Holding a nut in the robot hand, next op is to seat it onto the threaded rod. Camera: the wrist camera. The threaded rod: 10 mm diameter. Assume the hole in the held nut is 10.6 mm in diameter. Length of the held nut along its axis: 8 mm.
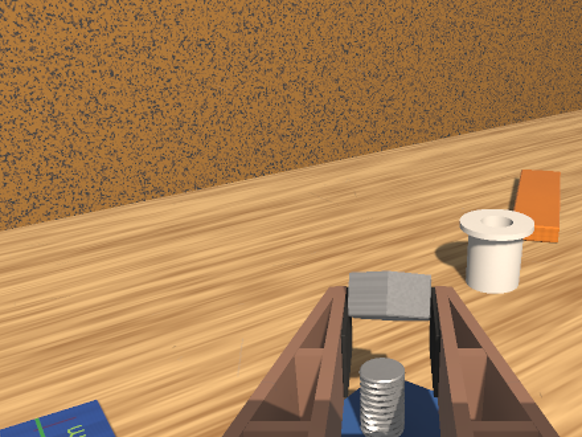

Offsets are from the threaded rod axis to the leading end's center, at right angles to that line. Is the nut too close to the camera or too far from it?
Too close
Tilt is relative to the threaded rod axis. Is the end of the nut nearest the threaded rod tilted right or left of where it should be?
left
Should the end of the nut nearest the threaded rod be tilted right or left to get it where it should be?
right
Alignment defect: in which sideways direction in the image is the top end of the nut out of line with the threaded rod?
Right
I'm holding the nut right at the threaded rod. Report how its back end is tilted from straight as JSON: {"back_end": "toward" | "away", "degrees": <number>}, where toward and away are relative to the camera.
{"back_end": "away", "degrees": 32}
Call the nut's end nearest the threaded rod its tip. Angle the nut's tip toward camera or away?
away
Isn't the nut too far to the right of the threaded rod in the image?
Yes
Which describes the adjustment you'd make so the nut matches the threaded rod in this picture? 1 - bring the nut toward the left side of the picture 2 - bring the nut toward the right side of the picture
1
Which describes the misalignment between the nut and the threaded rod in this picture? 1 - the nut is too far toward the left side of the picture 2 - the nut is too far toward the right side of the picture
2
